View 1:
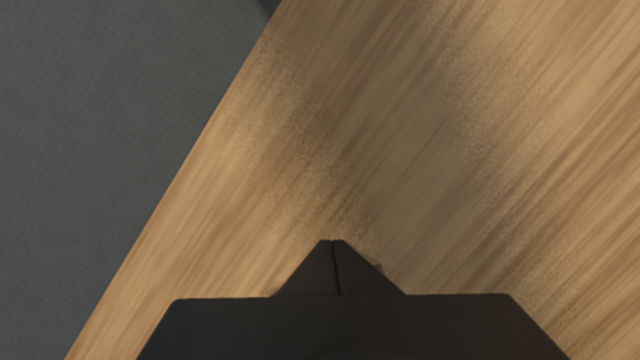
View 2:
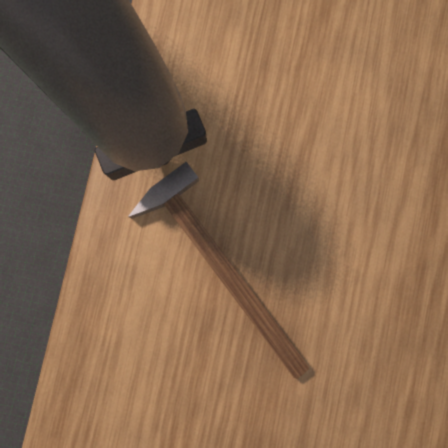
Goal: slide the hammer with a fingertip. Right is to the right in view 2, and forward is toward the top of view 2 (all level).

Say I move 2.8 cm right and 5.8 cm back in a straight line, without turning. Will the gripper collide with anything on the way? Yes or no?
Yes
